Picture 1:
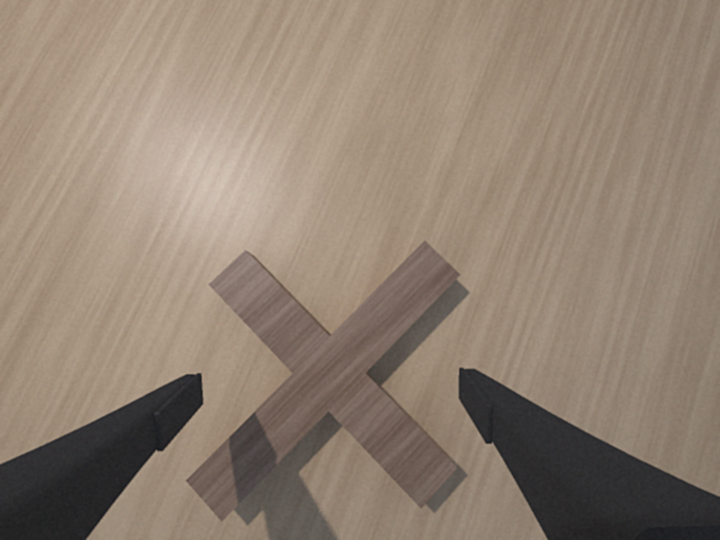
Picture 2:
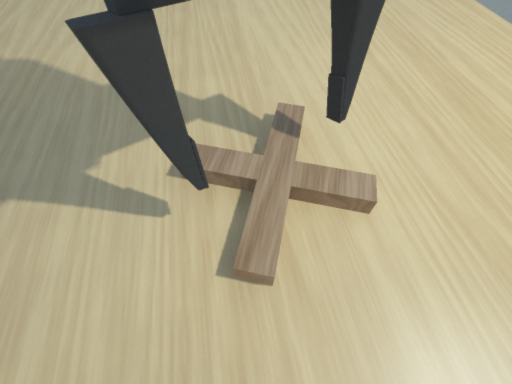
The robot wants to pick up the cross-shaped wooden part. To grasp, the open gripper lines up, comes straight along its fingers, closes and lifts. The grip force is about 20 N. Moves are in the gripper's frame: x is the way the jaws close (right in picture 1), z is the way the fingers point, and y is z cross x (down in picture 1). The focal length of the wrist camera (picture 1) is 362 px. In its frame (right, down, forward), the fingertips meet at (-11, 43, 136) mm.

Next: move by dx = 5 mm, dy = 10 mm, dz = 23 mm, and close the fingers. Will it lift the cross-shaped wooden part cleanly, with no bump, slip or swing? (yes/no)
yes

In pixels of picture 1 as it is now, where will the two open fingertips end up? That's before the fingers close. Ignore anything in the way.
(237, 386) and (454, 381)

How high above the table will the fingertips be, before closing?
9 mm
